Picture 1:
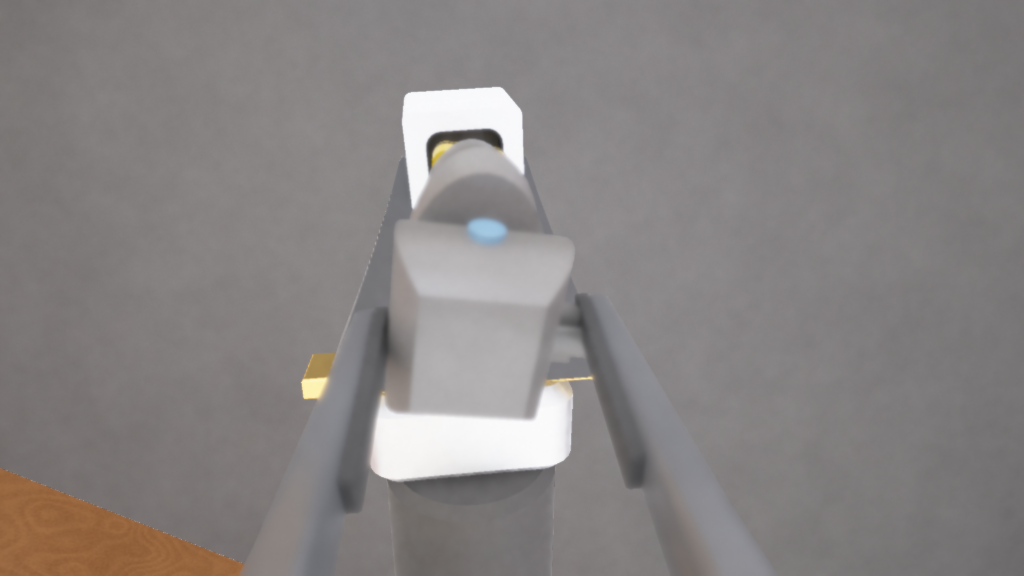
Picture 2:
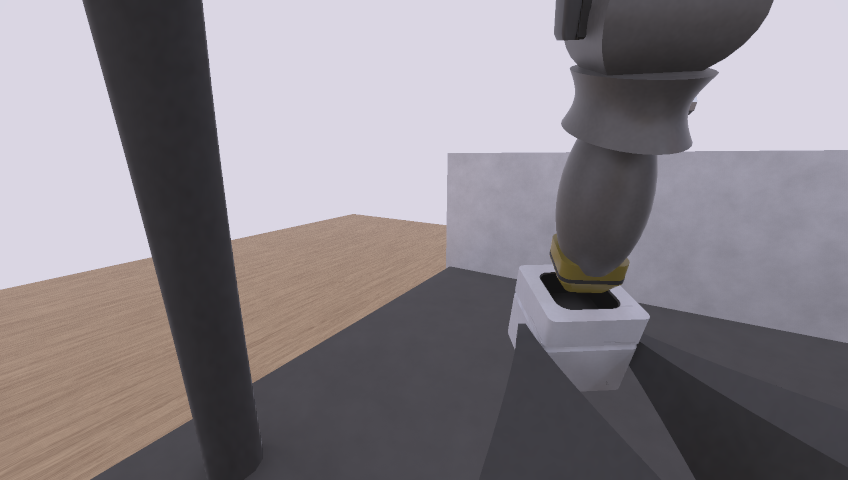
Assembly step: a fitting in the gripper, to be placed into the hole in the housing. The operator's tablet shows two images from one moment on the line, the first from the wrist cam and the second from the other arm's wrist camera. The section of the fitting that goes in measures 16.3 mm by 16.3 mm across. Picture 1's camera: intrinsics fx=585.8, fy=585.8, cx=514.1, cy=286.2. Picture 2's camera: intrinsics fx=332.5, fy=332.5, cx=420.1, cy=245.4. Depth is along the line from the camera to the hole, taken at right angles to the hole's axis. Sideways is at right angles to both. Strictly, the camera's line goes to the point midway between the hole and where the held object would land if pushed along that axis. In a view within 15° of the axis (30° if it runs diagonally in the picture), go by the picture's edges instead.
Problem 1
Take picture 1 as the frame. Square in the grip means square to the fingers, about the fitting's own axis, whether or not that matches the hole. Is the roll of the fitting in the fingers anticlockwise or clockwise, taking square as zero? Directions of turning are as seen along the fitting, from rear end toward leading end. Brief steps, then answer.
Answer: Across its leading end, its midline runs from [444, 170] to [490, 175]
Square in the fingers, that would run from [444, 174] to [490, 171]
So it's rolled about 11° clockwise
Answer: clockwise

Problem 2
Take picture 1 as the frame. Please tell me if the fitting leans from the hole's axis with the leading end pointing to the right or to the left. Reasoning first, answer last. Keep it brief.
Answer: Leading end at [467, 172]
50 mm back along its center line: [471, 280]
If it were straight, that would be at [493, 264]
The difference has a component of 24.9 px to the left
At about 6.36 px/mm, that's 24.9 / 6.36 = 3.9 mm
Its rear end leans asin(3.9 / 50) = 4° that way, so its leading end points to the right
Answer: right

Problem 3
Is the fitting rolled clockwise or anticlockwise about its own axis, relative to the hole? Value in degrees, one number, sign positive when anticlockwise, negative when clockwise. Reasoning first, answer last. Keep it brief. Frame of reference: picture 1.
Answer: Across its leading end, its midline runs from [444, 170] to [490, 175]
Matched to the hole, that would run from [444, 174] to [490, 171]
So it's rolled about 11° clockwise
Answer: -11

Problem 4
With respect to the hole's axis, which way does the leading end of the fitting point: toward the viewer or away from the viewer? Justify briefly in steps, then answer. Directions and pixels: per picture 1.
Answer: Leading end at [467, 172]
50 mm back along its center line: [471, 280]
If it were straight, that would be at [493, 264]
The difference has a component of 10.6 px away from the viewer
At about 5.7 px/mm, that's 10.6 / 5.7 = 1.9 mm
Its rear end leans asin(1.9 / 50) = 2° that way, so its leading end points toward the viewer
Answer: toward
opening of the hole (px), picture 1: [466, 168]
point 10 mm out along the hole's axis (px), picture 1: [470, 181]
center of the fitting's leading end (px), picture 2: [580, 280]
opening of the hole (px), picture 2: [577, 289]
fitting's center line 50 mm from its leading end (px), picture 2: [627, 88]
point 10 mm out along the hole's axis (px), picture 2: [586, 259]
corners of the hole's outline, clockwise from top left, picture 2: [537, 273], [591, 271], [624, 307], [561, 309]
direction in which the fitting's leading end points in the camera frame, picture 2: [0.06, 0.85, 0.53]
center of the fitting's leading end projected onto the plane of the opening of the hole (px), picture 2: [577, 289]
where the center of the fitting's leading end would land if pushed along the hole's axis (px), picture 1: [466, 169]

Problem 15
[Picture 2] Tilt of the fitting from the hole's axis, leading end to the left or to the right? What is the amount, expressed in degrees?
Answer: right, 2°

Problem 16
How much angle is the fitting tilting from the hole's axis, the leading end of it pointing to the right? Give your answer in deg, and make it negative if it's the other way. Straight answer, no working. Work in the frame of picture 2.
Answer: 2
